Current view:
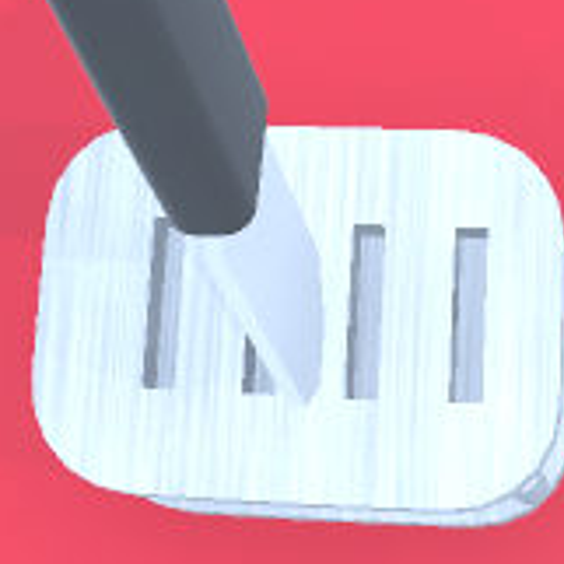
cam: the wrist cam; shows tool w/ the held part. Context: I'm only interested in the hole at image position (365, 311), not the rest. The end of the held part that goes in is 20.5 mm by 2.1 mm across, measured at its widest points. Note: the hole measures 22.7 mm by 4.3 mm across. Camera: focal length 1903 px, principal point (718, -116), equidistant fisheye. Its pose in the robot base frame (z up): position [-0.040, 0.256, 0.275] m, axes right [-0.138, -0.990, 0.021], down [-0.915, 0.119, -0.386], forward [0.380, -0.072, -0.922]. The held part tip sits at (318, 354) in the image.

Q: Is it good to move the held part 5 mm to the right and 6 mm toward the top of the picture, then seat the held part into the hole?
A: No. Tilt the held part's top 2 degrees to the right and 14 degrees toward the bottom of the picture, pivoting on its lower end. Then make that move, and slide it straight in.

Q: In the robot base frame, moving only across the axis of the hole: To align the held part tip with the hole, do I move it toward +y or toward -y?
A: -y

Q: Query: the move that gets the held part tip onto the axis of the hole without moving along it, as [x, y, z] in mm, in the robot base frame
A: [5.5, -6.0, 0.0]

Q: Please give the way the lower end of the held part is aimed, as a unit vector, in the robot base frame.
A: [-0.25, 0.00, -0.97]

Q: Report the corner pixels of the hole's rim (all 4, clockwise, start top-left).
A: (353, 224), (385, 225), (377, 399), (344, 398)

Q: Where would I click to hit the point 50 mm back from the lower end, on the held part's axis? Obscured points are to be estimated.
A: (221, 164)

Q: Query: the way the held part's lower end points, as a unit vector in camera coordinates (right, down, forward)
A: [0.02, 0.60, 0.80]

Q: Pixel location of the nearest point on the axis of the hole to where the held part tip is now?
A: (360, 306)

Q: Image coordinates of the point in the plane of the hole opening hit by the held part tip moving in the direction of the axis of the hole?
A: (323, 358)

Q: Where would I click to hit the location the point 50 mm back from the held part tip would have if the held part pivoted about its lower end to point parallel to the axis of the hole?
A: (228, 278)
